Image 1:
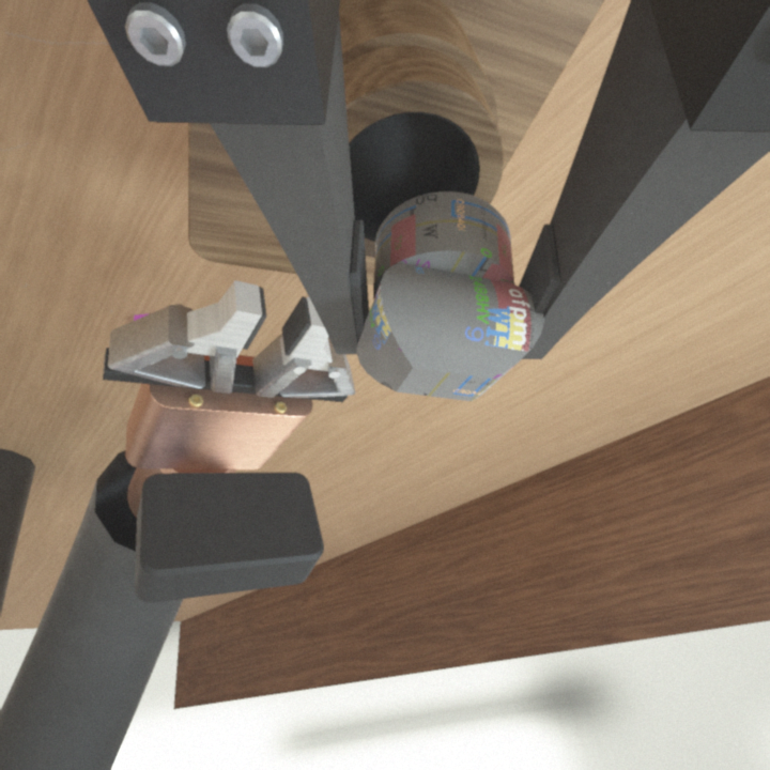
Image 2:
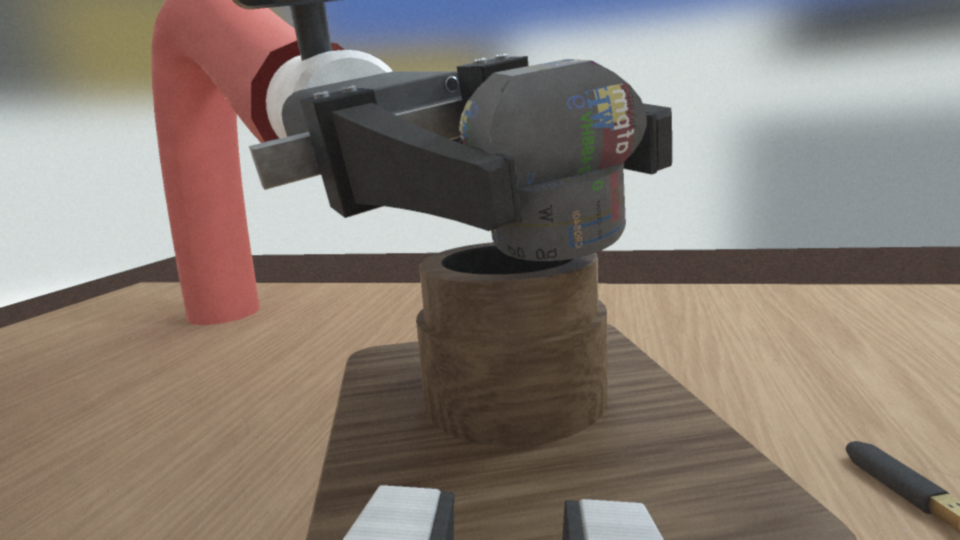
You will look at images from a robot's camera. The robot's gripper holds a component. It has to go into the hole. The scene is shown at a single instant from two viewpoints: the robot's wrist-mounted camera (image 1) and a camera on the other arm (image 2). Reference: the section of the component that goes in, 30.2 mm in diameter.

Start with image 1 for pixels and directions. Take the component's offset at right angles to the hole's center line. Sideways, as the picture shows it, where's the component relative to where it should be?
Too far right
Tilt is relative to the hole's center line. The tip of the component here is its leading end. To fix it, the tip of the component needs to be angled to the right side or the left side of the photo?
It needs to be angled to the left side.
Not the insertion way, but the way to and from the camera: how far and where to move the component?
12 mm closer to the camera
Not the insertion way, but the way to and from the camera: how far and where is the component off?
12 mm too far from the camera
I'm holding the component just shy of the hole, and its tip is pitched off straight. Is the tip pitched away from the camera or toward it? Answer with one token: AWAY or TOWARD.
TOWARD
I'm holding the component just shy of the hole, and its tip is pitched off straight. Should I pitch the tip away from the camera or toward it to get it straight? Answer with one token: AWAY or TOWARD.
AWAY
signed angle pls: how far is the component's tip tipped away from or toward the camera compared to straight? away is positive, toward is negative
-4.5°
